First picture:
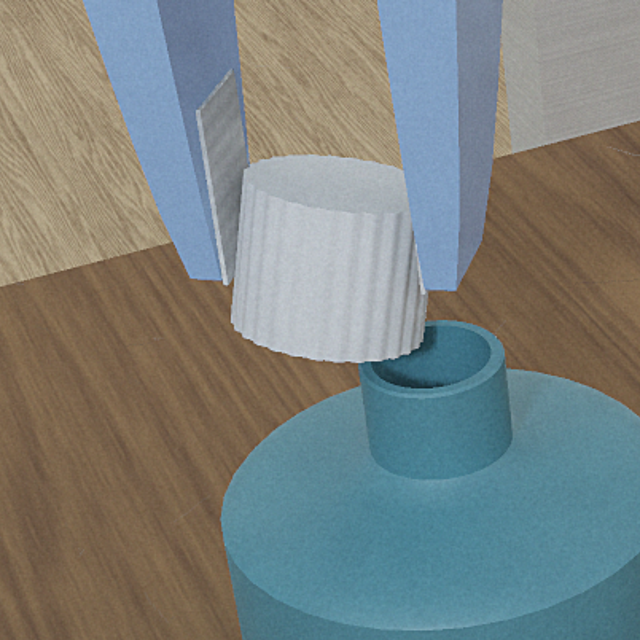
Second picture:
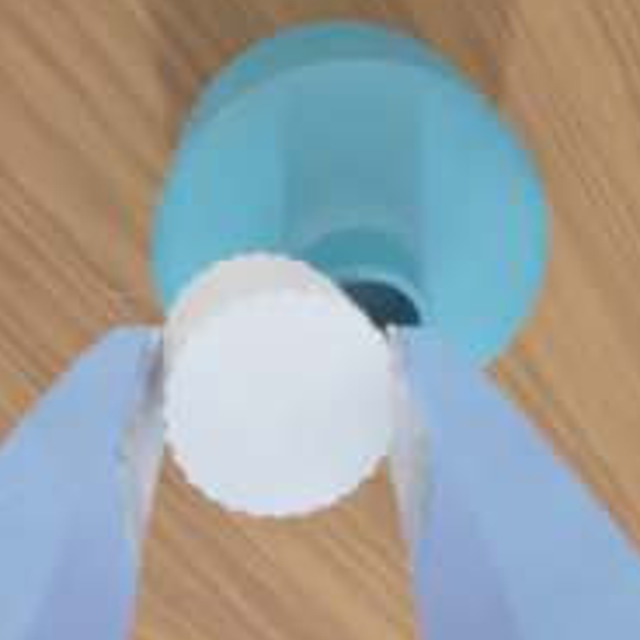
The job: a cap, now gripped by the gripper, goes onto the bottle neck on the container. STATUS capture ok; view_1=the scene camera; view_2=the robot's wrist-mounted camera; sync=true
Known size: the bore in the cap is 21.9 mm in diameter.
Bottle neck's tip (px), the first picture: (431, 356)
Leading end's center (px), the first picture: (327, 327)
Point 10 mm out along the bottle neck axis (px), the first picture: (423, 292)
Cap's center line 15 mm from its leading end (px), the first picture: (338, 222)
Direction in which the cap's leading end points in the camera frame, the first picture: [-0.14, 0.92, 0.38]
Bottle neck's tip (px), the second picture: (362, 333)
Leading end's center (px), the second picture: (258, 349)
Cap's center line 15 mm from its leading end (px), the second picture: (276, 390)
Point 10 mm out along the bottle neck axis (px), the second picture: (370, 374)
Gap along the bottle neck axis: 4 mm
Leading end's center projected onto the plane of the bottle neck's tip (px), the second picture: (259, 334)
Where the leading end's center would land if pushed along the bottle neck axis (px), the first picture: (331, 352)

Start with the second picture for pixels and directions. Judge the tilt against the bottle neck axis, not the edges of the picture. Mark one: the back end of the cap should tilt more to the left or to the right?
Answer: left

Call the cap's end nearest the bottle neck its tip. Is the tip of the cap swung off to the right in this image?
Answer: No.

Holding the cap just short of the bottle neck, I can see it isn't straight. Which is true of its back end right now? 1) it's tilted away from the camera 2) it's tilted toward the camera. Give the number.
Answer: 2

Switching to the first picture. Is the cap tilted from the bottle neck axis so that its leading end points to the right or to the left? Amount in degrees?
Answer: 13° left
